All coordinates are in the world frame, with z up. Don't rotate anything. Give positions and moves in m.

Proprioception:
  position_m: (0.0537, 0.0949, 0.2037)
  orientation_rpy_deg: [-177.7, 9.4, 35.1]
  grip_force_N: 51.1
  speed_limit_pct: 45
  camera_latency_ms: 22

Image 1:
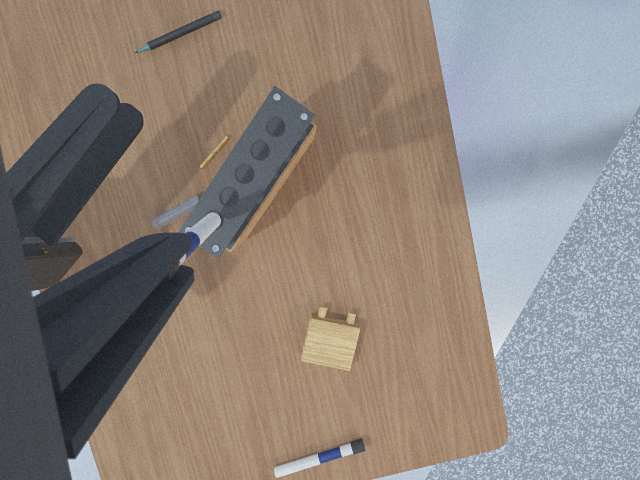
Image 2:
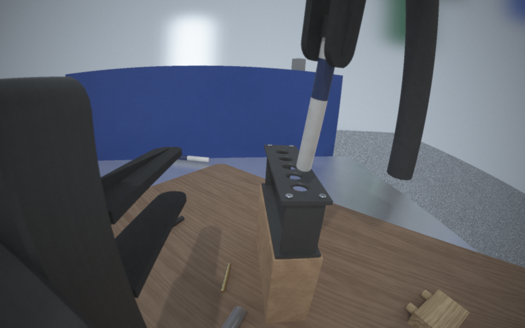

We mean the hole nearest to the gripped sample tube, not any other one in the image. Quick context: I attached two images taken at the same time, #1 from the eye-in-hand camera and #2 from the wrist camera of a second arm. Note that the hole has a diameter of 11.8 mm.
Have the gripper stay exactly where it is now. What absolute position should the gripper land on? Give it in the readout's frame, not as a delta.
(0.0537, 0.0949, 0.2037)
